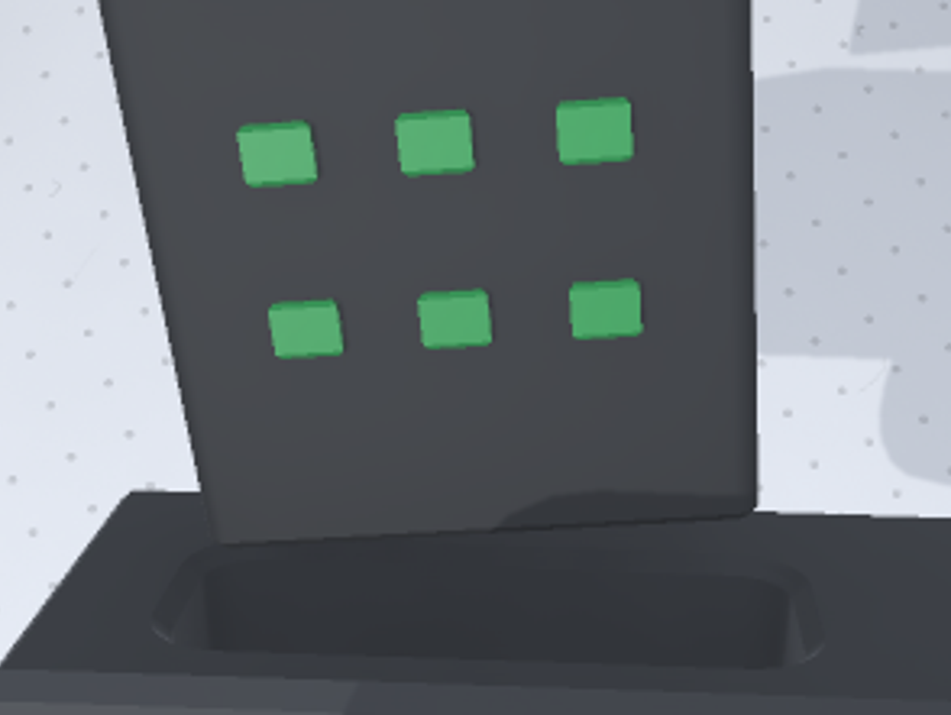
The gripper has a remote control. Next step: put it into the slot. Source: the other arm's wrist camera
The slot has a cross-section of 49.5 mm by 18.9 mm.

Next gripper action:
Tilt the remote control's back end 5.8° right, pivoting on its tip. Move the remote control 6.2 mm toward the camera. Then slide it straight in.
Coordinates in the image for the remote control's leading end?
(487,506)
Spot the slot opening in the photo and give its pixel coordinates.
(492,598)
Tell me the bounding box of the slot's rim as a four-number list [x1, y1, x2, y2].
[173, 544, 804, 659]
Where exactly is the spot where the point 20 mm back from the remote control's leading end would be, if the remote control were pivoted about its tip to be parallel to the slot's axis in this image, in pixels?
(486,255)
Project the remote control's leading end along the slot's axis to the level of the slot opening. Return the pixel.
(487,567)
